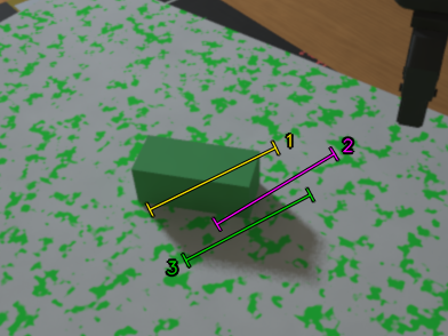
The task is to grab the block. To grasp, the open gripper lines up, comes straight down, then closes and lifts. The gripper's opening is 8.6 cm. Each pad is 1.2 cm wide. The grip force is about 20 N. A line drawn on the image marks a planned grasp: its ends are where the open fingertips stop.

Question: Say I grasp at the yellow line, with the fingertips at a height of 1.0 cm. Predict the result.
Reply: It's held firmly, and lifts cleanly.
